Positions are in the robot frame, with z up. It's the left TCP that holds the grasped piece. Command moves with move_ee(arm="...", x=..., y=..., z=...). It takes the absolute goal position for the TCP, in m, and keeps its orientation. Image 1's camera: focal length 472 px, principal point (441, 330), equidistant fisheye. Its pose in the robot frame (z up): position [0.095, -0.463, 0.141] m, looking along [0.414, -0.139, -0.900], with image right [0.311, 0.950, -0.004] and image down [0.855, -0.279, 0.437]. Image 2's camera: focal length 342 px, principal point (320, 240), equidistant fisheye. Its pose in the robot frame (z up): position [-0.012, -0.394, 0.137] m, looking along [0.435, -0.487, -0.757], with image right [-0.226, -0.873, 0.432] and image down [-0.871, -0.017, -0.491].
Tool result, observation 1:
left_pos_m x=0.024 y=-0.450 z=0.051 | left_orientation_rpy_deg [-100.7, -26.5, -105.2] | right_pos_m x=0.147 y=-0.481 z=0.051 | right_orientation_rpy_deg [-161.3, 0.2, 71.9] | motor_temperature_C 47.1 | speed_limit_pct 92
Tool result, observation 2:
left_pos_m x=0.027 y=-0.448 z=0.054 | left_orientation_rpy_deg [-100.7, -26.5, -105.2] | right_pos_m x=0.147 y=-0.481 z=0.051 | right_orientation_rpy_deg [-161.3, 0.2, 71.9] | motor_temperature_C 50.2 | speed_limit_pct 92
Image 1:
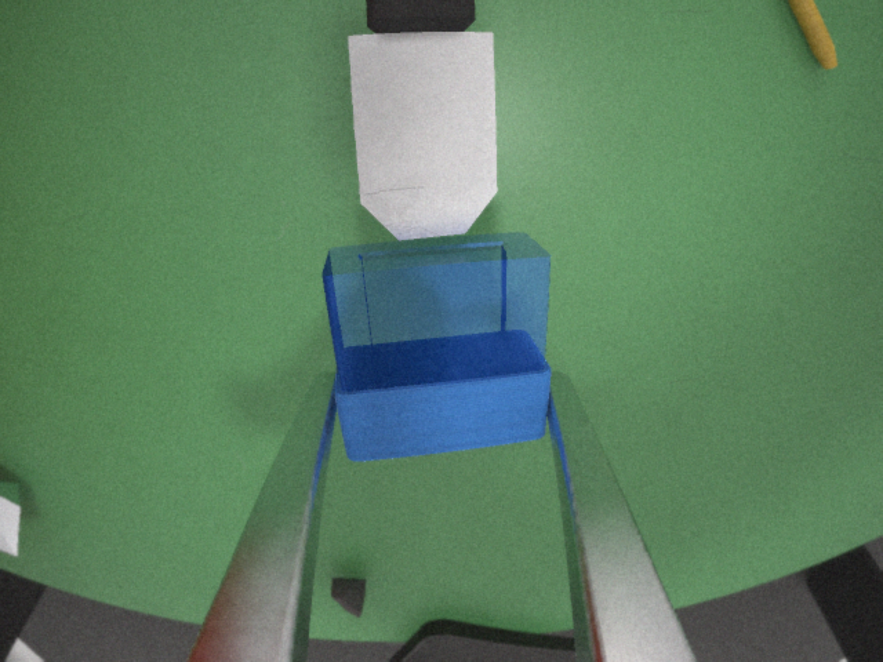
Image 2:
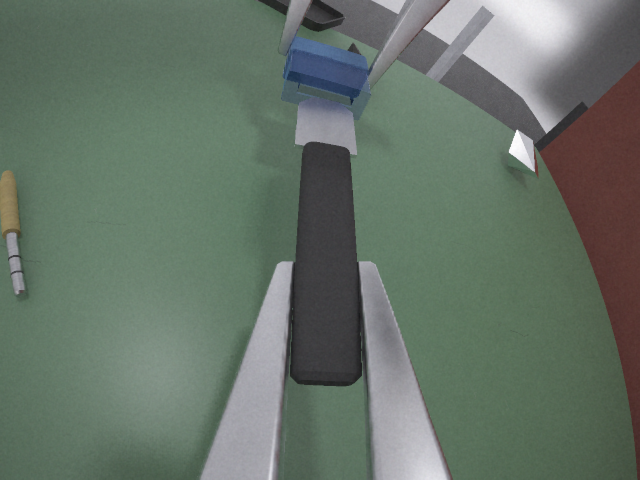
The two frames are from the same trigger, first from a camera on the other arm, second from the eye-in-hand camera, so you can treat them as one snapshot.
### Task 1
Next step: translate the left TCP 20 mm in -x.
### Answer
move_ee(arm="left", x=0.007, y=-0.448, z=0.054)
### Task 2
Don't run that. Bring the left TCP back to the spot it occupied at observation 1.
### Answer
move_ee(arm="left", x=0.024, y=-0.450, z=0.051)
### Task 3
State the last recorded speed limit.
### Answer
92%
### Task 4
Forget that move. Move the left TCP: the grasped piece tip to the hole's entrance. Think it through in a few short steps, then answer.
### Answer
Now at x=0.027 y=-0.448 z=0.054
Move by x=0.003 y=0.000 z=0.001
x: 0.027 + 0.003 = 0.030
y: -0.448 + 0.000 = -0.448
z: 0.054 + 0.001 = 0.055
Final answer: move_ee(arm="left", x=0.030, y=-0.448, z=0.055)
